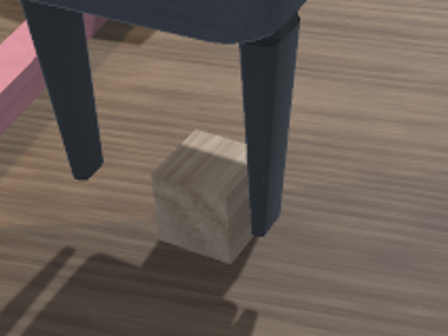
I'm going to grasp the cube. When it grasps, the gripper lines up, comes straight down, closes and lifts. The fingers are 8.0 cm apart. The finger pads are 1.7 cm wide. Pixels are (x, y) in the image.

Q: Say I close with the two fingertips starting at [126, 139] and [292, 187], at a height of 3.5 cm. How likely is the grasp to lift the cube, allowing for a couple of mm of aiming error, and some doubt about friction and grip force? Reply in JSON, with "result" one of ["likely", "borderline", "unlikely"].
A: {"result": "borderline"}
